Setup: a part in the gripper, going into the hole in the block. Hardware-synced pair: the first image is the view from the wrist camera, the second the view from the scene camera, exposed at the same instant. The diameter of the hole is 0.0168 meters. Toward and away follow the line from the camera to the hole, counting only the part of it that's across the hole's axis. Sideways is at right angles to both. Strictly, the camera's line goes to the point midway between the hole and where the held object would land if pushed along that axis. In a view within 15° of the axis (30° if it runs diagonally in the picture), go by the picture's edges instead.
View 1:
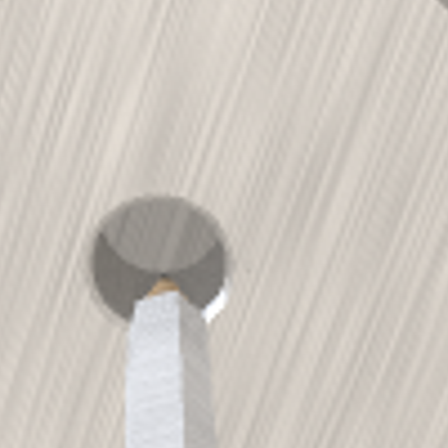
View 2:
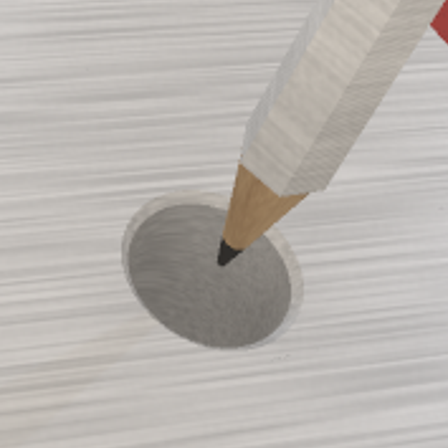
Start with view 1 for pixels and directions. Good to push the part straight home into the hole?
Yes. It's lined up and straight, so guide it straight in.
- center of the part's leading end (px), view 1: x=165, y=278
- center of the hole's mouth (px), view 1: x=158, y=267
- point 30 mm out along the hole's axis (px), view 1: x=154, y=351
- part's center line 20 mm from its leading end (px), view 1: x=166, y=334
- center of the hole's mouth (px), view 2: x=213, y=268
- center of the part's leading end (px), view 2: x=221, y=262
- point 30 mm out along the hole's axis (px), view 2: x=320, y=76
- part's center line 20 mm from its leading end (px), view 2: x=294, y=141
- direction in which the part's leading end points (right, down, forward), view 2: [-0.30, 0.64, 0.71]
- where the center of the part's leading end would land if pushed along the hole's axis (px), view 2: x=213, y=277
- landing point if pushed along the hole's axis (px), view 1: x=165, y=272
